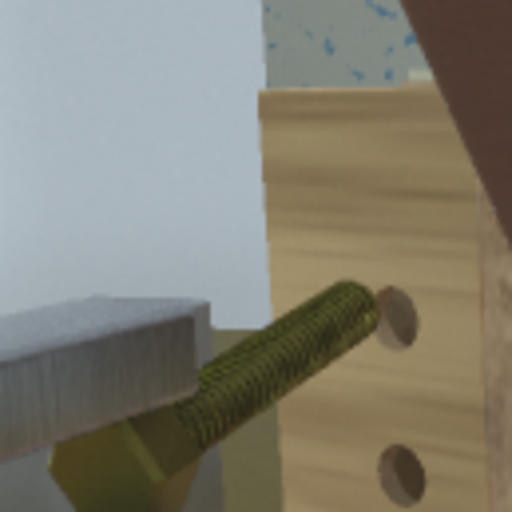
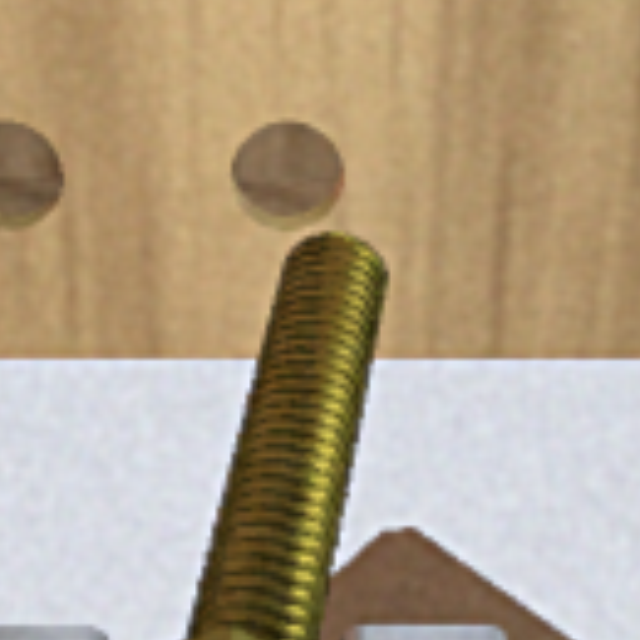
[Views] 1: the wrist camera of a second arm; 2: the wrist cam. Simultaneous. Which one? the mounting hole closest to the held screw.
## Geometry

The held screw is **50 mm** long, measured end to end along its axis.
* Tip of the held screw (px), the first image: [354, 308]
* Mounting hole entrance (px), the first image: [393, 319]
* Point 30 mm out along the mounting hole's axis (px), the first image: [218, 360]
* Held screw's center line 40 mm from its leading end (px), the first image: [161, 436]
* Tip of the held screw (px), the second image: [335, 274]
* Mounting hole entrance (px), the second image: [287, 176]
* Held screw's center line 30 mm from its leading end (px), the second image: [270, 557]
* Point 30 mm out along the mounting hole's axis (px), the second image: [291, 331]
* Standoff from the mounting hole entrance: 10.9 mm
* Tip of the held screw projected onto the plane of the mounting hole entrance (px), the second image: [331, 221]
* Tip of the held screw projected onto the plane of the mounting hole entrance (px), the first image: [412, 295]
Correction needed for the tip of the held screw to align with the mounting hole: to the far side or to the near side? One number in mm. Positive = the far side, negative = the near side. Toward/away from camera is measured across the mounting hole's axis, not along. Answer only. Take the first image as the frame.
4.3
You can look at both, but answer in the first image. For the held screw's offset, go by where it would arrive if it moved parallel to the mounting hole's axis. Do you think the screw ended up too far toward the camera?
Yes
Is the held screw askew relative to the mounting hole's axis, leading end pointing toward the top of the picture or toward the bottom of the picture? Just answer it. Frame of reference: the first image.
Up
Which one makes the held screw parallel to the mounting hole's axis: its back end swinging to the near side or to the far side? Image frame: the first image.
Far side
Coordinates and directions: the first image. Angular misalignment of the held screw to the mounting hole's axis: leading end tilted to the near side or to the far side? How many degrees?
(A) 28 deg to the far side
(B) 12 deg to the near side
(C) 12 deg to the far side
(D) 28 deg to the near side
C
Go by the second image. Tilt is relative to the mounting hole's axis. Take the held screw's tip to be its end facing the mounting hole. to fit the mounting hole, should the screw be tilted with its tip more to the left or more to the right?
left
